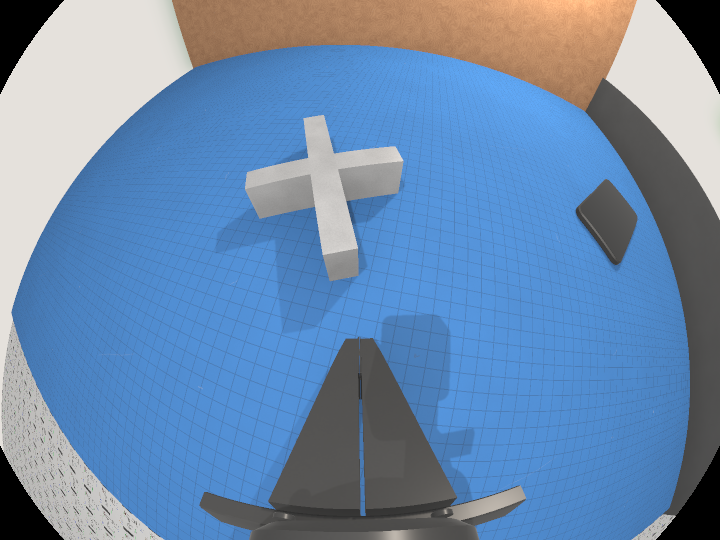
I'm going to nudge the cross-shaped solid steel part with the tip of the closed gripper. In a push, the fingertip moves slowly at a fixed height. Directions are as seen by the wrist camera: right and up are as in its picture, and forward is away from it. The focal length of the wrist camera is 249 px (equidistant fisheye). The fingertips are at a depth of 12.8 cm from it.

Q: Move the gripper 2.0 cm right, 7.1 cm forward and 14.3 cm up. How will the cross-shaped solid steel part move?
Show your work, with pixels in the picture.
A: The push goes from (359, 350) to (383, 153).
In the picture, it goes mostly up.
The center of mass is at (325, 180). Projected to the push's height, it's at (326, 189).
The push's line passes right of the center of mass.
Pushing up, right of the center of mass, turns it counterclockwise.
Answer: It slides, and turns counterclockwise by about 55° (seen from above).
